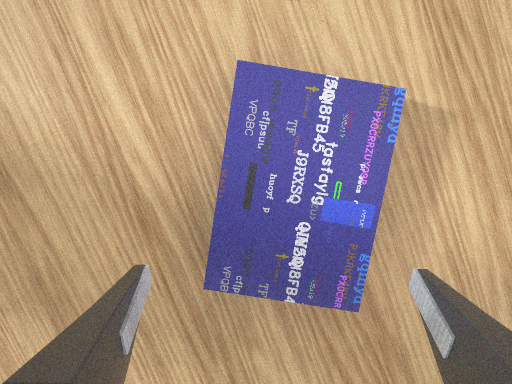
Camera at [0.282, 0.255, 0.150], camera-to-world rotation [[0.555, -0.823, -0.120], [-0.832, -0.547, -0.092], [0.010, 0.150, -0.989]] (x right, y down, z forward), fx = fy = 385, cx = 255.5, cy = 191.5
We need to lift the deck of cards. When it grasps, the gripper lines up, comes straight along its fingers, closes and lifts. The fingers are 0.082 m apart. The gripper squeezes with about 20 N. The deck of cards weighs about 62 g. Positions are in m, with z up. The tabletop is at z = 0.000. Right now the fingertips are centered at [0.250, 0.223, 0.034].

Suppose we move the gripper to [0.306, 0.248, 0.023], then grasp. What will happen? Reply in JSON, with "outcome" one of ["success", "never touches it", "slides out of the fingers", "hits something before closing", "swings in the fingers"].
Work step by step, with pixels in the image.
Open fingertips: [181, 78] and [437, 84]
Their height above the table: 0.023 m
Way in: clear.
Between the pads: nothing. They close 0.006 m short of it.
Answer: {"outcome": "never touches it"}

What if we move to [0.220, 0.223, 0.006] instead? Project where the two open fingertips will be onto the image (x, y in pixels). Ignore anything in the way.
[130, 307] and [337, 310]

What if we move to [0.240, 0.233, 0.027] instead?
[114, 271] and [360, 275]

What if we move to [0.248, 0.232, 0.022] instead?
[132, 250] and [370, 254]
